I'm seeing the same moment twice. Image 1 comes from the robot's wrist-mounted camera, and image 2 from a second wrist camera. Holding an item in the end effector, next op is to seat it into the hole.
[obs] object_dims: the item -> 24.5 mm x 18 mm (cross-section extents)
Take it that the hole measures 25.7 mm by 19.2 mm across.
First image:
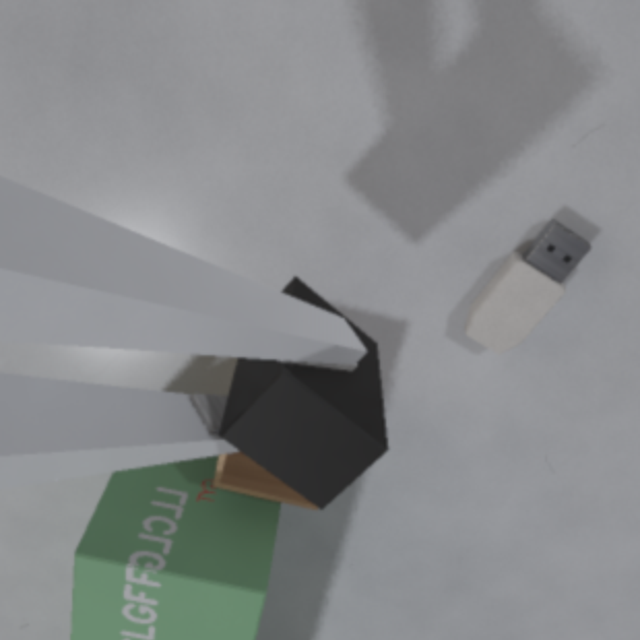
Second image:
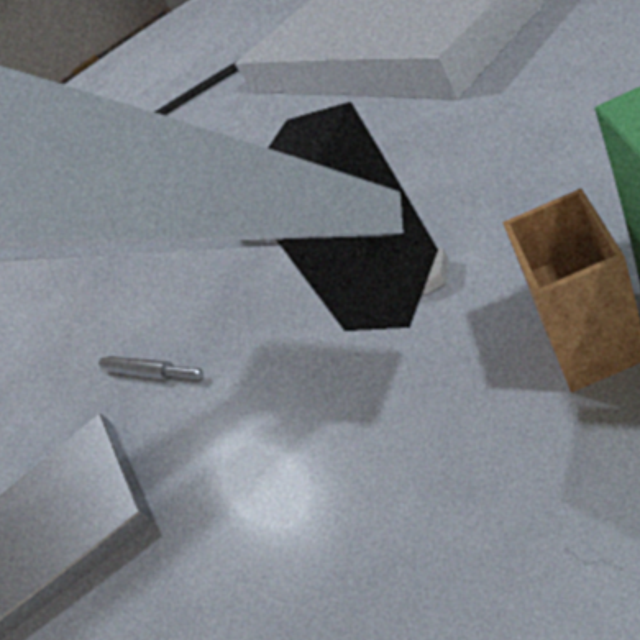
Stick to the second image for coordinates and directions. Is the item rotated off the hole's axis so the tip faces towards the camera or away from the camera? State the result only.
Towards
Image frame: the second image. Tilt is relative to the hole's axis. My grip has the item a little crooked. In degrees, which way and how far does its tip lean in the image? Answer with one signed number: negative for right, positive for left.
-3°
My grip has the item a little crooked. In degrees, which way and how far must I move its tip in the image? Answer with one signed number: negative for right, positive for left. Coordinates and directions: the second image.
3°
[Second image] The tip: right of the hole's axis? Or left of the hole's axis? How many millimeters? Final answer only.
Left, 41.7 mm
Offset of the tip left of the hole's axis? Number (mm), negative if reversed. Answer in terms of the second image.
41.7
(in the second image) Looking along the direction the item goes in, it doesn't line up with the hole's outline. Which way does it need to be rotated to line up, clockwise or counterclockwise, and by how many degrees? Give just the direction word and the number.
counterclockwise 27
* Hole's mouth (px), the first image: (273, 466)
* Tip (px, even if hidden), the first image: (310, 336)
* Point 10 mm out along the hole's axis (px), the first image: (269, 489)
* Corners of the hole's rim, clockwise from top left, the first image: (232, 425), (330, 448), (312, 505), (219, 483)
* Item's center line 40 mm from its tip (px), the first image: (304, 427)
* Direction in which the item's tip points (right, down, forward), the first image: [0.05, -0.50, 0.86]
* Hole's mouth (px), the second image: (560, 238)
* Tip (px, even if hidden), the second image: (393, 291)
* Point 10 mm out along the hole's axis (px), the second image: (549, 207)
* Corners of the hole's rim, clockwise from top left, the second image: (509, 223), (577, 193), (616, 255), (539, 288)
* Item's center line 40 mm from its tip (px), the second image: (309, 165)
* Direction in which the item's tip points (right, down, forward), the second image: [0.49, 0.70, 0.52]
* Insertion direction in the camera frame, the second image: [0.44, 0.70, 0.56]
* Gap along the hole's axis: 4.7 mm
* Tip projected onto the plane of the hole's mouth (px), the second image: (400, 304)
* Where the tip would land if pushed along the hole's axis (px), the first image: (312, 327)
